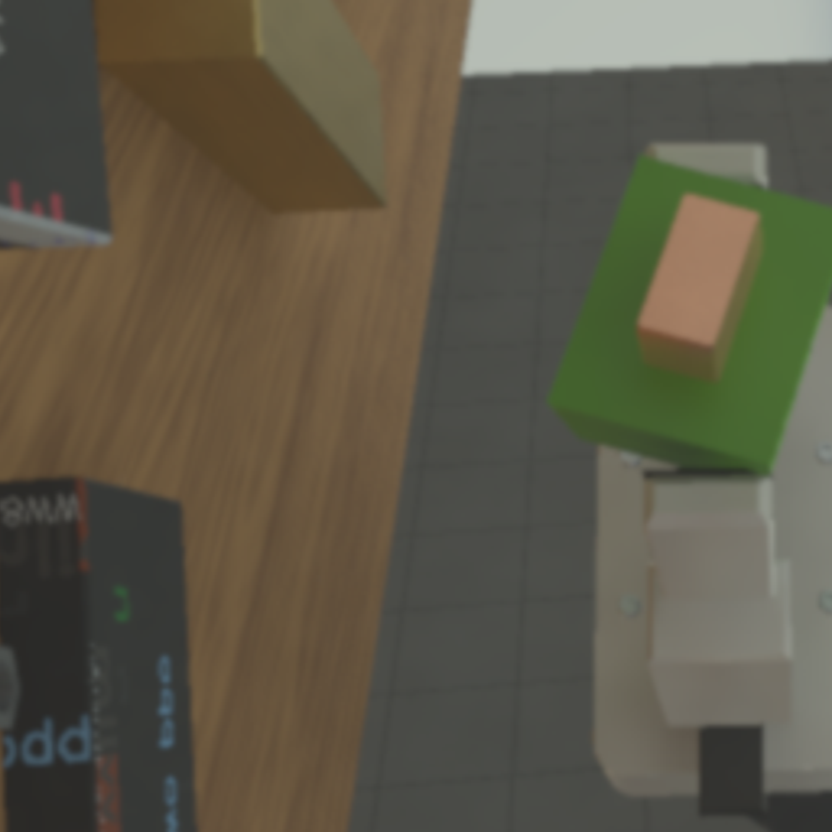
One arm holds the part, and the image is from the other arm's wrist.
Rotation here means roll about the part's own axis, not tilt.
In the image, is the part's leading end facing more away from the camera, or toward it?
Toward

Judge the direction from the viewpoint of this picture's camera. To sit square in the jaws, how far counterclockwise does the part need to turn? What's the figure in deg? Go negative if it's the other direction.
17.8
